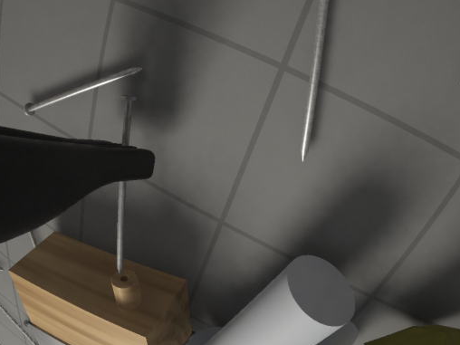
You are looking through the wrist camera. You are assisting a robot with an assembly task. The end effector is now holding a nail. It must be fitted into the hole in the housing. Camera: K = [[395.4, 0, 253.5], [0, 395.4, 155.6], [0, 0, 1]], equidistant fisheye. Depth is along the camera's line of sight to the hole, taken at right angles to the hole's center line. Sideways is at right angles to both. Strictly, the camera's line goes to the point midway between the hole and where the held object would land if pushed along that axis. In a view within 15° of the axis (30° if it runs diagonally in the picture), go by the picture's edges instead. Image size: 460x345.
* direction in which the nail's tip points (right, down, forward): [-0.14, 0.97, 0.19]
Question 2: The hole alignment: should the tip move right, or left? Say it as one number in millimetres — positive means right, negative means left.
1.2
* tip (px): (119, 275)
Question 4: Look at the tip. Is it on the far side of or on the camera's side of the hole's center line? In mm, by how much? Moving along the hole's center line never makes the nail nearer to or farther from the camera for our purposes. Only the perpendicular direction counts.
1.2 mm to the far side
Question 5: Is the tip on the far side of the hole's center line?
yes
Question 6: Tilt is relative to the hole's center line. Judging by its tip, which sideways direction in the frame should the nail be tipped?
Right
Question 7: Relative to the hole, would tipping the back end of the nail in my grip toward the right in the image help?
No
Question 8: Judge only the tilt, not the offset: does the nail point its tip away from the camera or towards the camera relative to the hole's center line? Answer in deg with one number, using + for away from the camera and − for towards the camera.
-12
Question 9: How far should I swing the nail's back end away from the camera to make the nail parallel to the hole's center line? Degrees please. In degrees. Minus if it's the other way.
-12
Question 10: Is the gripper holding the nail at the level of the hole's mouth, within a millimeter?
yes
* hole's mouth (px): (124, 277)
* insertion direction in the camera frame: [-0.05, 0.89, 0.45]
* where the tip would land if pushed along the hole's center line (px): (120, 275)
